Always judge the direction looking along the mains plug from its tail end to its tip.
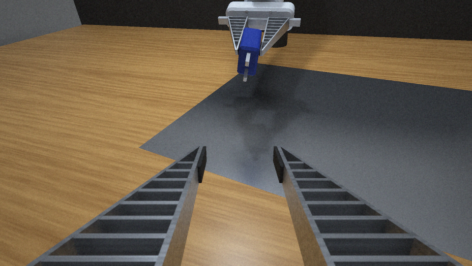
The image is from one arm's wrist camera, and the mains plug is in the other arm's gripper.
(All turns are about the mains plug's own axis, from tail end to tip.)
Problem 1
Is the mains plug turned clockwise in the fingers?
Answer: No
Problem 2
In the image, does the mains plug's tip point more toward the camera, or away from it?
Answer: Toward
